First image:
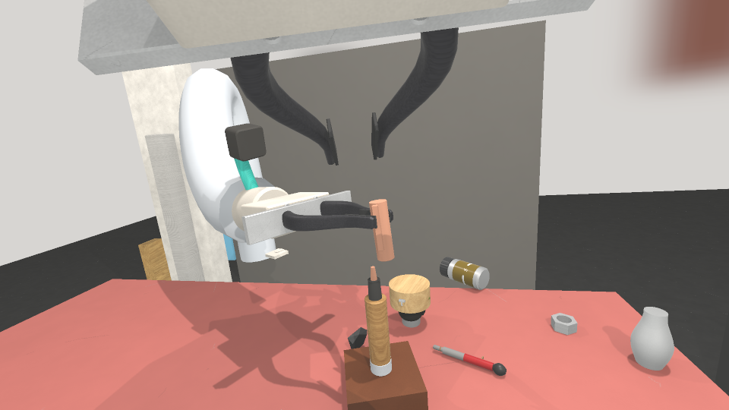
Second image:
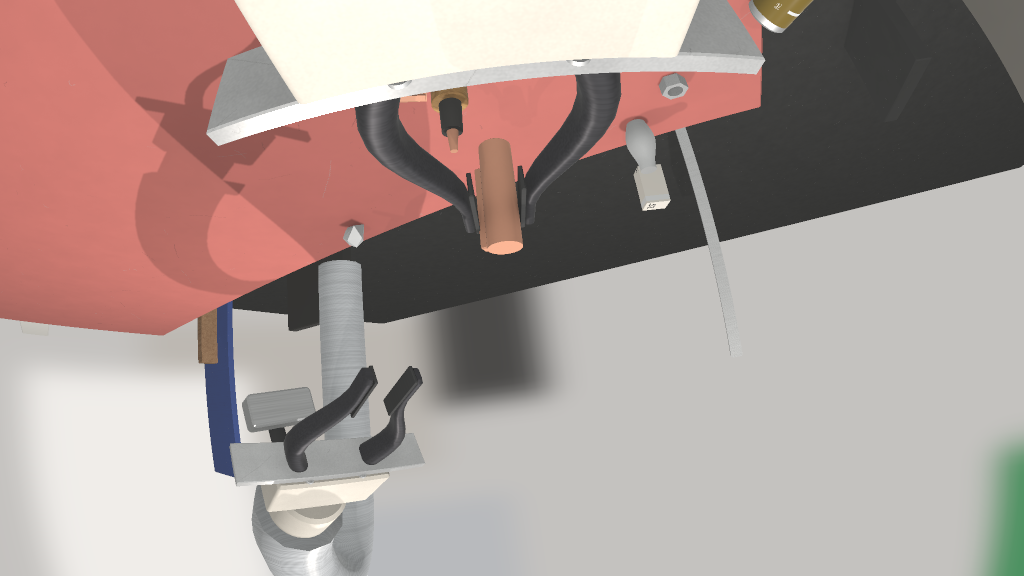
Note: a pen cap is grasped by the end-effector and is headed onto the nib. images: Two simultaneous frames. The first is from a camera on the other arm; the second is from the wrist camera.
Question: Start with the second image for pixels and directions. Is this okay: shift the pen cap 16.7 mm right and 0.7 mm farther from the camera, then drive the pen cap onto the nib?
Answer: No. That move goes the wrong way. Swing the pen cap's rear end 4 deg farther from the camera, pivoting on its leading end. Move the pen cap 16.7 mm left and 0.7 mm farther from the camera. Then push it straight on.
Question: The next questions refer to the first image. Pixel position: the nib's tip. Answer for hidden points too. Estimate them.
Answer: [372, 267]
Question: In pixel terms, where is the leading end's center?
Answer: [385, 258]
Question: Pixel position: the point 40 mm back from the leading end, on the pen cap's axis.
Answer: [378, 208]
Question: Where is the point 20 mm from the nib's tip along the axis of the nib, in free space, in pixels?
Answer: [370, 241]
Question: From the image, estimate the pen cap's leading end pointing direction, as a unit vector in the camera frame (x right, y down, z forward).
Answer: [0.15, 0.97, 0.20]
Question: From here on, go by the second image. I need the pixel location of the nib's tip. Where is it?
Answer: [454, 151]
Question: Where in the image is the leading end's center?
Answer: [494, 146]
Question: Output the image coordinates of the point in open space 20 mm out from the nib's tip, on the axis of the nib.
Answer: [458, 193]
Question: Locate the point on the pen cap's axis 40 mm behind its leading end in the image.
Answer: [503, 234]
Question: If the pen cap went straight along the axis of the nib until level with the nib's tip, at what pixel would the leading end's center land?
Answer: [494, 145]
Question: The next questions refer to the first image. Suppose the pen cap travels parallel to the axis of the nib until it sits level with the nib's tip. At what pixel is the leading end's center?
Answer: [386, 259]
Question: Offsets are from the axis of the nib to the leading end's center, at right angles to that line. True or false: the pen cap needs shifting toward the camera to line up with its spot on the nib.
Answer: True
